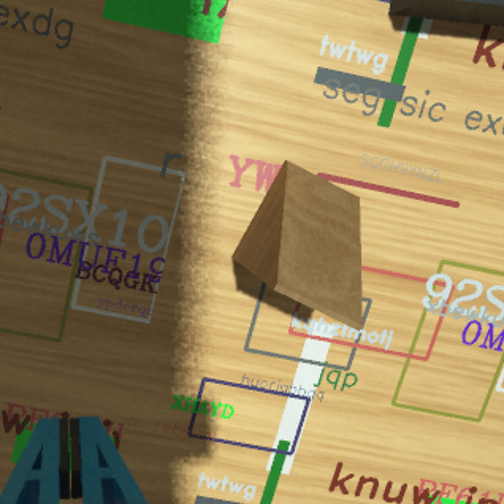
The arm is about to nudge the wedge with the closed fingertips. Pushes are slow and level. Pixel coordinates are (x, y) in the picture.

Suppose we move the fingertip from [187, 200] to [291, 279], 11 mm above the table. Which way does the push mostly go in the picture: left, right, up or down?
right

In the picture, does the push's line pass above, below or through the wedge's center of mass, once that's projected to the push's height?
Below it

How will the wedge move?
It slides, and turns counterclockwise by about 50° (seen from above).
